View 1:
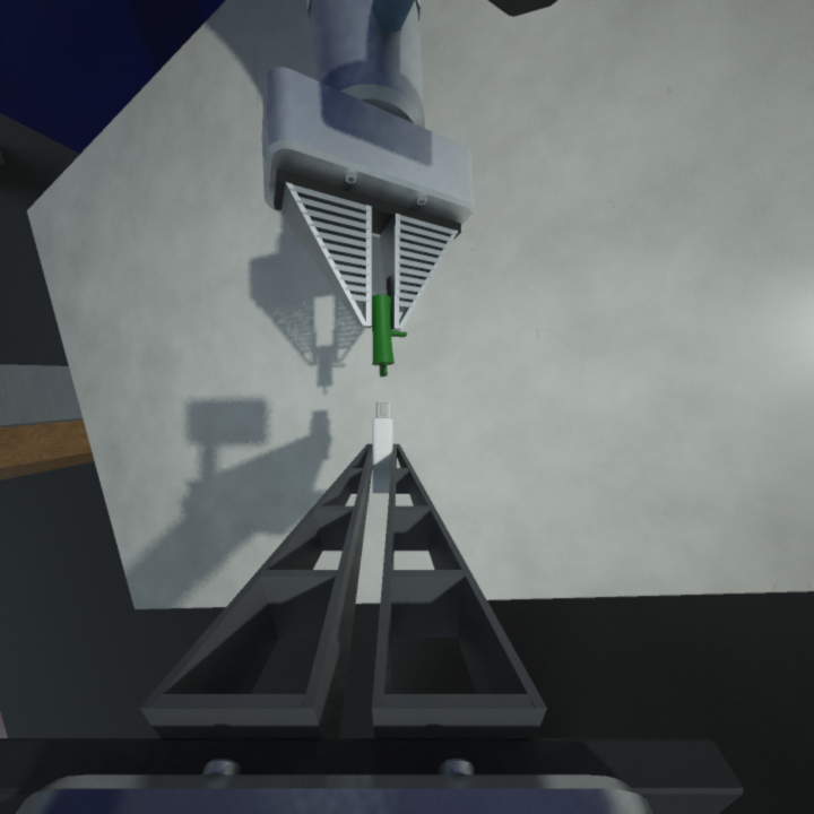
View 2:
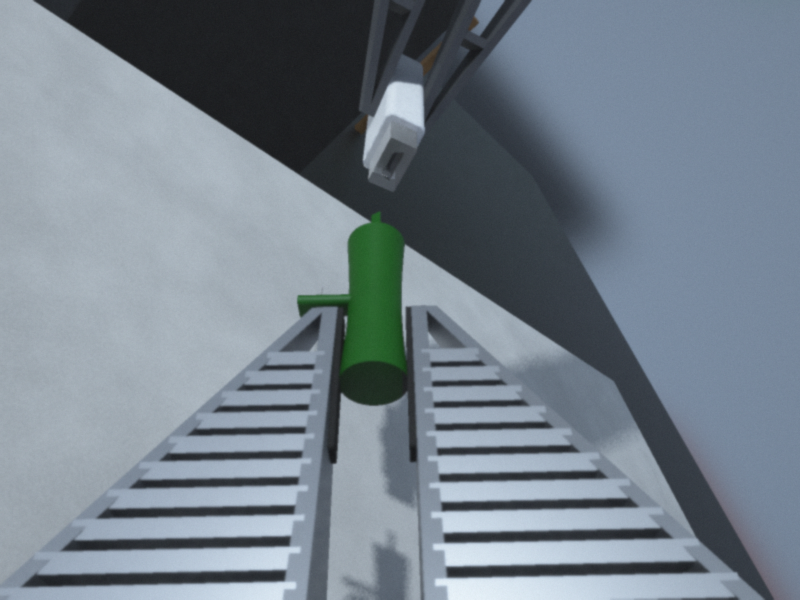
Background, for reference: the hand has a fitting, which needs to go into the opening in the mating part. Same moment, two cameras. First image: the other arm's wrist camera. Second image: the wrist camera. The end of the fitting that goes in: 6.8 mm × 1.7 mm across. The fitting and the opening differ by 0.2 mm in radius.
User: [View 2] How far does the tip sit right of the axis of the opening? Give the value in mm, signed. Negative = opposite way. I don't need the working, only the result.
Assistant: -2.3
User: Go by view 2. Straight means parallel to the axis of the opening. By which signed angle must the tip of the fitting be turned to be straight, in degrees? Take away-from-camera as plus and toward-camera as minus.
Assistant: +3°
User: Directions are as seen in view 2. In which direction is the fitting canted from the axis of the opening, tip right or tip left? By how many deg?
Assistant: left, 2 degrees
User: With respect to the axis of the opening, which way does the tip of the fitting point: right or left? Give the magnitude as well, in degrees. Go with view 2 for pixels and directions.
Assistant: left, 2 degrees
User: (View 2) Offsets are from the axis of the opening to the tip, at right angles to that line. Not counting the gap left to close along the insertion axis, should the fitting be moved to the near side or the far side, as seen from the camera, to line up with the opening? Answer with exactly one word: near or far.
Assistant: near
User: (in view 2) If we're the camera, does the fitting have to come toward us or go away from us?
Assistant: toward us
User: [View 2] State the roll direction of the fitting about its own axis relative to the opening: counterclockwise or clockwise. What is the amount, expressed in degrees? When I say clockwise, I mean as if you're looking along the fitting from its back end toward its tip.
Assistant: counterclockwise, 27 degrees
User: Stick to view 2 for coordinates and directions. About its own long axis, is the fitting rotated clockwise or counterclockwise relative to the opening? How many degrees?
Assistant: counterclockwise, 27 degrees
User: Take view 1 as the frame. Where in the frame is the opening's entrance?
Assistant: (383, 402)
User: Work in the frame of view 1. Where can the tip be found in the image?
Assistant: (384, 376)
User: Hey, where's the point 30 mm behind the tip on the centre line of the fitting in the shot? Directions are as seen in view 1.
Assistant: (380, 314)
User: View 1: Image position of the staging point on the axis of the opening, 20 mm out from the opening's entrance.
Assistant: (383, 358)
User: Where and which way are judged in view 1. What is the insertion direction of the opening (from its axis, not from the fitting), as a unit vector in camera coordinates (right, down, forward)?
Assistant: [0.00, 1.00, 0.00]
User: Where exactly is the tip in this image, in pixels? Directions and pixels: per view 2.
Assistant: (376, 225)
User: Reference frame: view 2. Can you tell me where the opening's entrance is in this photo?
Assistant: (392, 165)
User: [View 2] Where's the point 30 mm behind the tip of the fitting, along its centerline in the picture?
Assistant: (374, 346)
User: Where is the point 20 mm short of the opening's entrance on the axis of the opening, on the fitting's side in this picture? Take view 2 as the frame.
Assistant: (389, 224)
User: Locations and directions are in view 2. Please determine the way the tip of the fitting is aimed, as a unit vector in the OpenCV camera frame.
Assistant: [-0.02, -0.72, 0.70]
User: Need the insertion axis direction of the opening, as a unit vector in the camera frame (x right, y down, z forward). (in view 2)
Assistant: [0.02, -0.67, 0.74]
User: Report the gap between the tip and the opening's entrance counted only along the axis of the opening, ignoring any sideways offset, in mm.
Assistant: 12.7 mm
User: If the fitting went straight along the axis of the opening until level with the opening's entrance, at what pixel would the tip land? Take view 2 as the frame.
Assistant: (379, 189)
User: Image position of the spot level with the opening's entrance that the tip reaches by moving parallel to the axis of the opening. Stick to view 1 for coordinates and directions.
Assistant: (384, 402)
